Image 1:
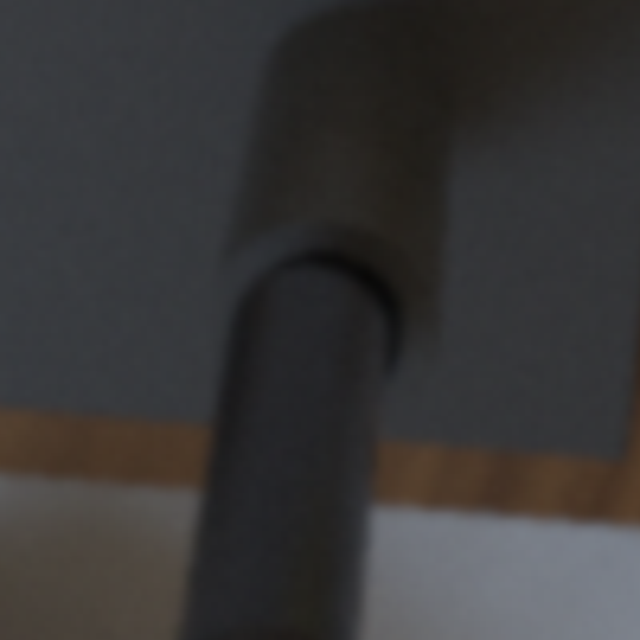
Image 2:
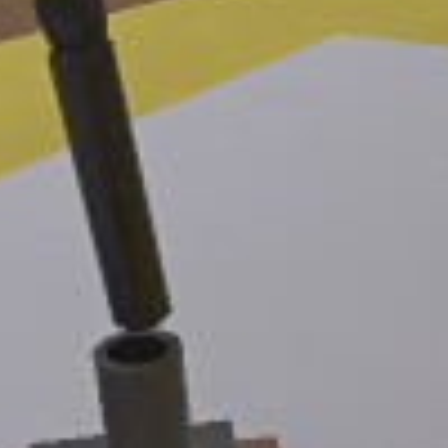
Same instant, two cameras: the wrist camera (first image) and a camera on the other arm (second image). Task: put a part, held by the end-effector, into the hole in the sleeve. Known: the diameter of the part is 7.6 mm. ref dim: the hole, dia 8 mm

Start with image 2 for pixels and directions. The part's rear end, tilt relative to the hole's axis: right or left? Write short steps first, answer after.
Leading end at (143, 319)
30 mm back along its center line: (88, 86)
If it were straight, that would be at (113, 81)
The difference has a component of 25.4 px left
At about 8.89 px/mm, that's 25.4 / 8.89 = 2.9 mm
Its rear end leans asin(2.9 / 30) = 6° that way, so its leading end points right
=> Left
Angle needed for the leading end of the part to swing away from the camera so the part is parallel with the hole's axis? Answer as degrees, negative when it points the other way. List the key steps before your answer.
If it were straight, the part would be seen about 64° from end-on
It's seen about 64° from end-on
Its rear end leans 64 - 64 = 0°
=> 0
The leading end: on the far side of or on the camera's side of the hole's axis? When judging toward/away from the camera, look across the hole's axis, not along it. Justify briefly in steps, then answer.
Image 2: leading end at (143, 319), hole at (137, 348)
Image 1: leading end at (308, 332), hole at (323, 331)
Let g be the gap along the axis, d the offset away from image 2's camera, and s the offset to the right in image 2
s ≈ 1.2 mm
In image 2 it looks 3.5 mm out along the axis: 0.89 g + 0.46 d = 3.5
In image 1 it looks -0.7 mm across the axis (right is positive): -1.0 d - 0.07 s = -0.7
Solving: g = 3.6 mm, d = 0.6 mm
=> Far side
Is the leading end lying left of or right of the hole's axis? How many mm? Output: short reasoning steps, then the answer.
Leading end at (143, 319), hole at (137, 348)
Gap along the axis ≈ 3.6 mm
Pushed straight in, it lands at (146, 345)
Its miss has a component of 9.7 px right
Scale that way ≈ 7.96 px/mm
Offset = 9.7 / 7.96 = 1.2 mm
=> Right, 1.2 mm
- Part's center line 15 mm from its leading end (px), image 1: (289, 480)
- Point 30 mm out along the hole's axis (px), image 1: (289, 583)
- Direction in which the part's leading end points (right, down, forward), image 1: [0.01, -0.49, 0.87]
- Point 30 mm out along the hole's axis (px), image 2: (107, 115)
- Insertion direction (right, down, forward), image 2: [0.10, 0.86, 0.50]
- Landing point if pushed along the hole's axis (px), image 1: (311, 306)
